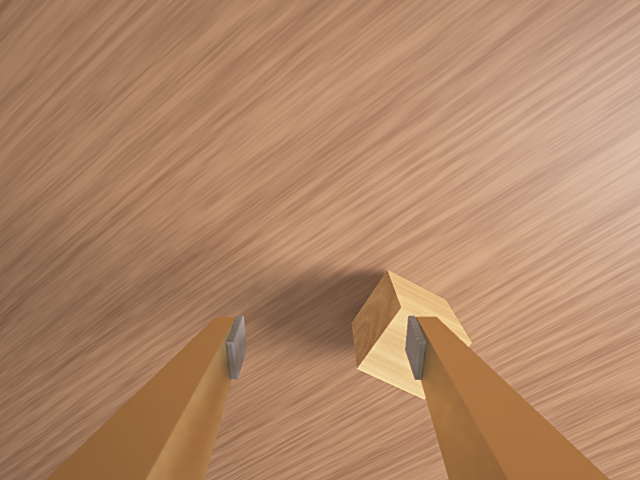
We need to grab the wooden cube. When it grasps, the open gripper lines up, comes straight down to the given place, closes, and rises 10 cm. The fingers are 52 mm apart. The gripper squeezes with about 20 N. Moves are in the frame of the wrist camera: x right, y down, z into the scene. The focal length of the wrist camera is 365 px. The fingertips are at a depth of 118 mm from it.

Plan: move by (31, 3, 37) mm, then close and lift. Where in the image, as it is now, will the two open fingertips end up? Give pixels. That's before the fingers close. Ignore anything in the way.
(336, 318) and (459, 317)

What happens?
It's held firmly, and lifts cleanly.
